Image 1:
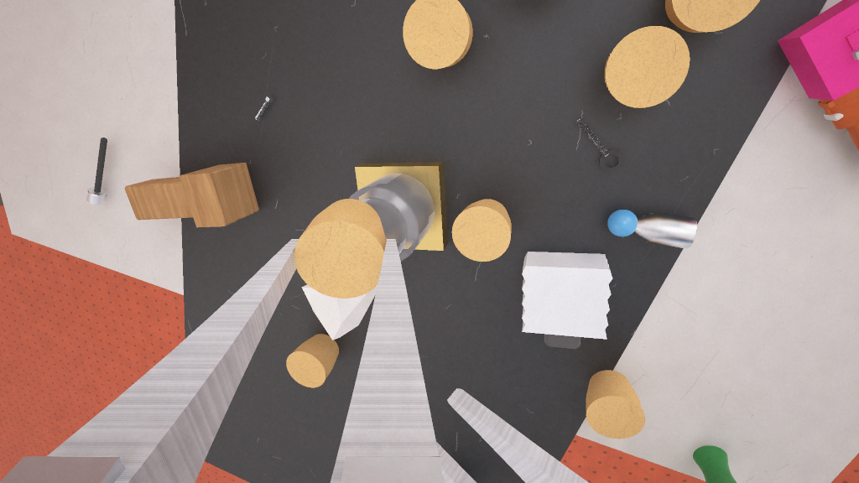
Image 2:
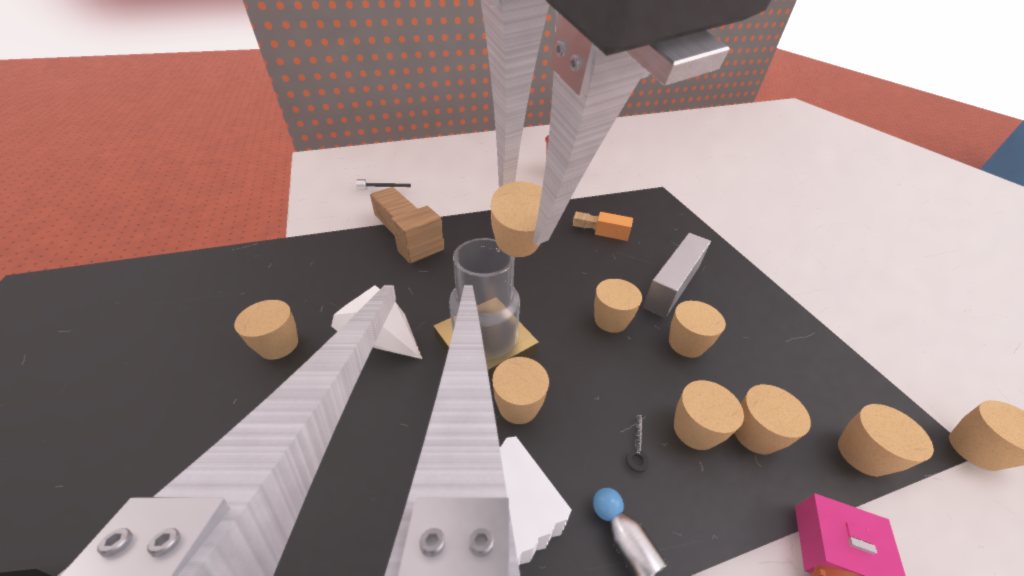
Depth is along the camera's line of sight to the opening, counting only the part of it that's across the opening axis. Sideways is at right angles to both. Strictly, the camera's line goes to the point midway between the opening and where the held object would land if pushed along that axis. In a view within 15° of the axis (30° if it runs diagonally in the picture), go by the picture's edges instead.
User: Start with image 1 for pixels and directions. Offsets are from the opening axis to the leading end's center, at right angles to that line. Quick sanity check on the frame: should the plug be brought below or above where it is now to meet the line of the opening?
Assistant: Below
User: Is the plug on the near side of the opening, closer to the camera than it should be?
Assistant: Yes
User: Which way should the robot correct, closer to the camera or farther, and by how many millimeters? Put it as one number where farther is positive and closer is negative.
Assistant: +18.9 mm
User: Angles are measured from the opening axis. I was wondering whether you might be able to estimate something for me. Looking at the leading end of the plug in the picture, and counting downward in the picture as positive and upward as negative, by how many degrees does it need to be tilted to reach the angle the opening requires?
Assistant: +16°
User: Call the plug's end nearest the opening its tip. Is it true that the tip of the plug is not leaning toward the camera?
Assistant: Yes
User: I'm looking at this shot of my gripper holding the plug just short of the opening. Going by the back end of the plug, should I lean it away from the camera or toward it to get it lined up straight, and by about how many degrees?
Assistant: Away from the camera, 9°
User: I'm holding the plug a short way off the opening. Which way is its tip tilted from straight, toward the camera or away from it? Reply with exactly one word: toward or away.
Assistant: away
